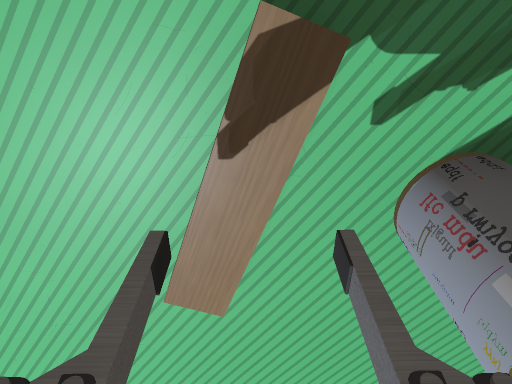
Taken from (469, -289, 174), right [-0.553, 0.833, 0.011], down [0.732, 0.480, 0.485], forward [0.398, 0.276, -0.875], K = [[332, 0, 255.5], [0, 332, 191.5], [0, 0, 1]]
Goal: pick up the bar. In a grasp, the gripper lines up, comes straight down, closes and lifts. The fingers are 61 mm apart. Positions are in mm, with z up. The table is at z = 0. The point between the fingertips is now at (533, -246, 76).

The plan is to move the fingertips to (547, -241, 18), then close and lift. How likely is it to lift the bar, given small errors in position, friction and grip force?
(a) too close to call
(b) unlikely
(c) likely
a

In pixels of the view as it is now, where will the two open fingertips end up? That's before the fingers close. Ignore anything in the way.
(190, 201) and (302, 200)
